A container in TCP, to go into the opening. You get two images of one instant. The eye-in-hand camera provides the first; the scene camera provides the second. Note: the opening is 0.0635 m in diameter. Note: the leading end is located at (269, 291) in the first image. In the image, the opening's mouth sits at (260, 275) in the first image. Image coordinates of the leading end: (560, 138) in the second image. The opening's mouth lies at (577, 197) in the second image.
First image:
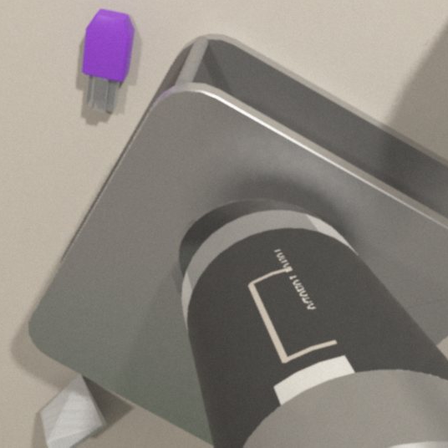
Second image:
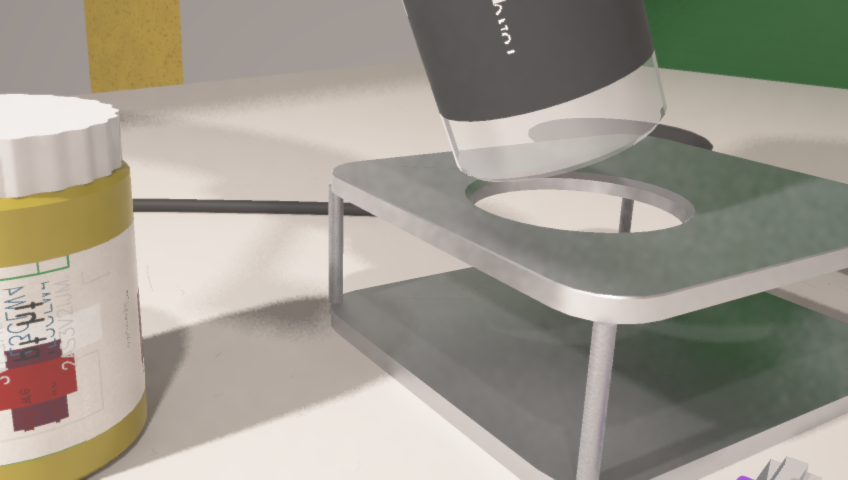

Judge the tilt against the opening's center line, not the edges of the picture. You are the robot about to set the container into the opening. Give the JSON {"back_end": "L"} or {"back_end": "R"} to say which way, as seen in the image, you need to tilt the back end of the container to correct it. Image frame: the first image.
{"back_end": "L"}

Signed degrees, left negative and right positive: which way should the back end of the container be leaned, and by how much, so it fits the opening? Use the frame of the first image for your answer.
-15.2°

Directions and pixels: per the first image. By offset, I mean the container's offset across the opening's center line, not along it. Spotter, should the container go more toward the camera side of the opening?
No

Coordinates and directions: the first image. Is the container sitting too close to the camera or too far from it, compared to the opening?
Too close

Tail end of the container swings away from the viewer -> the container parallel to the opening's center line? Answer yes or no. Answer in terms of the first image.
yes

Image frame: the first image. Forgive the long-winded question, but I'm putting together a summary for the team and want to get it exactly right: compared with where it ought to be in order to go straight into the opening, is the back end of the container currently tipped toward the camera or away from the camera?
Toward
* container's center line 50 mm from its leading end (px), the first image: (308, 370)
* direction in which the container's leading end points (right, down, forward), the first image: [0.00, -0.35, 0.94]
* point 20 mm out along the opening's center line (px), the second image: (584, 131)
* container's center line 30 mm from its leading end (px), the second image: (532, 37)
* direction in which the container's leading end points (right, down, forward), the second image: [0.31, 0.88, 0.37]
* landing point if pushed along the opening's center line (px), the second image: (554, 201)
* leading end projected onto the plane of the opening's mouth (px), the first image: (273, 258)

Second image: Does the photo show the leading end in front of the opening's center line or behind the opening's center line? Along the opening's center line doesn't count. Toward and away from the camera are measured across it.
in front

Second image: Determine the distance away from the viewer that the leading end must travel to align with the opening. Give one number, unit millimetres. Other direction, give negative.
7
